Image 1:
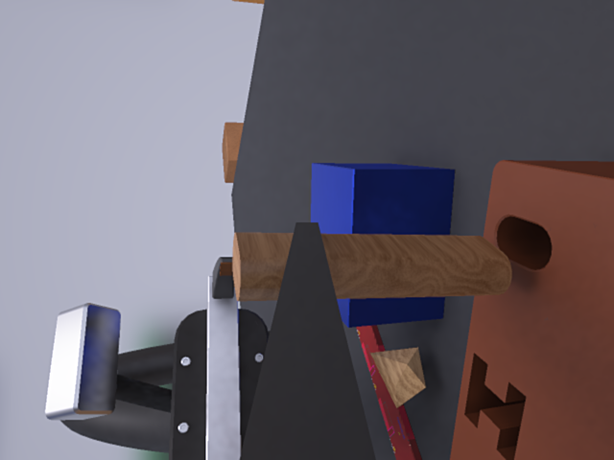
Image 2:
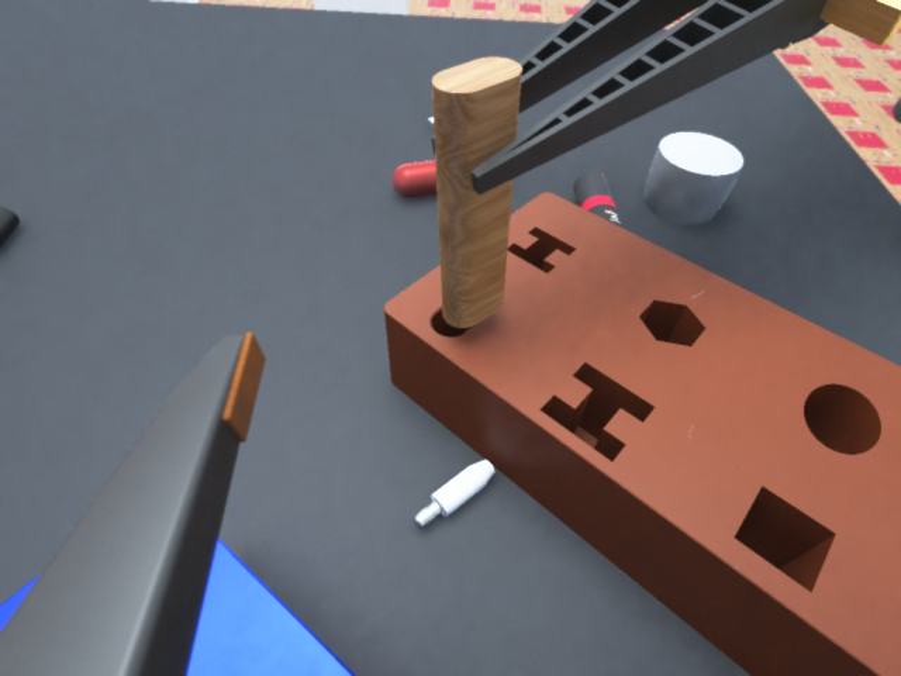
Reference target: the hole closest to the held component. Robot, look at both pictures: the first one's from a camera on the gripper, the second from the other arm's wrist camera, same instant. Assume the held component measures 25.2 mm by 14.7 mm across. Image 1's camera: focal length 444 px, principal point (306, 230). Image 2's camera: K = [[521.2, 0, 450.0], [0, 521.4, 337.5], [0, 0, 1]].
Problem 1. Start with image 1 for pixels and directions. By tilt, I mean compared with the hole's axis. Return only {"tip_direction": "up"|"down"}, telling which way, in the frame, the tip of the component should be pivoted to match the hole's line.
{"tip_direction": "up"}

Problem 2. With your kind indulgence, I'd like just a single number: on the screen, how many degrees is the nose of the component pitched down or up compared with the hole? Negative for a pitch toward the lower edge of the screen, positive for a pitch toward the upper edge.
-3°

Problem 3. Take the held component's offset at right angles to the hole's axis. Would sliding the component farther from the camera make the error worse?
Yes

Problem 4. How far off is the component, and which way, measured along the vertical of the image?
7 mm toward the bottom

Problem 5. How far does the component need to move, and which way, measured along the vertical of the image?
7 mm toward the top

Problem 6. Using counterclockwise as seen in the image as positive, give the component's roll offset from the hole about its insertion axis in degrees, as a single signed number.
-10
